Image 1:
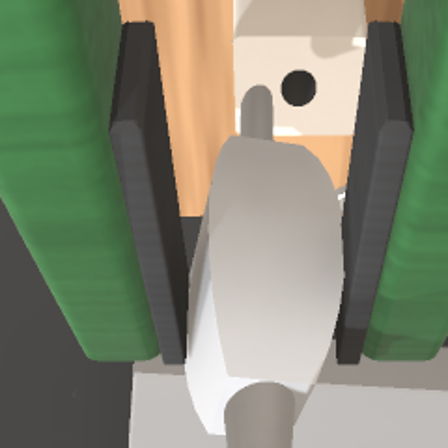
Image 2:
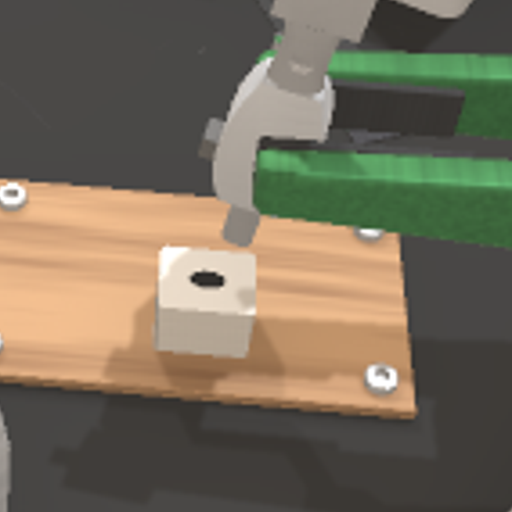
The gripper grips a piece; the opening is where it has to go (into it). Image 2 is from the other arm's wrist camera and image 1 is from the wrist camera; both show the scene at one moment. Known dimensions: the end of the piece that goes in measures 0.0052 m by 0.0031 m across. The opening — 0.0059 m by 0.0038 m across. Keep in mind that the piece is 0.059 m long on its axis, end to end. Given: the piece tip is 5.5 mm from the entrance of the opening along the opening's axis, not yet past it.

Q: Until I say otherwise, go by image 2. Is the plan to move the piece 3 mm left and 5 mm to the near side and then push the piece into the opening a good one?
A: Not yet. Tilt the piece's rear end 7° left, pivoting on its tip. Twist it 12° counterclockwise, as seen from its rear end. Then make that move, and guide it straight in.

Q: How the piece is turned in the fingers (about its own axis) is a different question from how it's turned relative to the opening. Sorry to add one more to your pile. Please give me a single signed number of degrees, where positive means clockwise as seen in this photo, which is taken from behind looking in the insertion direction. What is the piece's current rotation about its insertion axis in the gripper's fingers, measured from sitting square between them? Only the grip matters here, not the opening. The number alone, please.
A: 12
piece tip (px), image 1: [256, 103]
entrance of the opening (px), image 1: [298, 88]
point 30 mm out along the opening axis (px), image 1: [308, 343]
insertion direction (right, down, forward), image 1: [-0.01, -0.91, 0.41]
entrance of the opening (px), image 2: [207, 279]
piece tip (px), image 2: [235, 239]
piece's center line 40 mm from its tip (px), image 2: [306, 49]
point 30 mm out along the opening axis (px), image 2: [229, 144]
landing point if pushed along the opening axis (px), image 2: [231, 261]
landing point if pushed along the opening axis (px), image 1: [256, 63]

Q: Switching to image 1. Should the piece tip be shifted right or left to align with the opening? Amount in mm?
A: right, 4 mm

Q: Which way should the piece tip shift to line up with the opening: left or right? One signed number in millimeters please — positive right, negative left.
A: 4
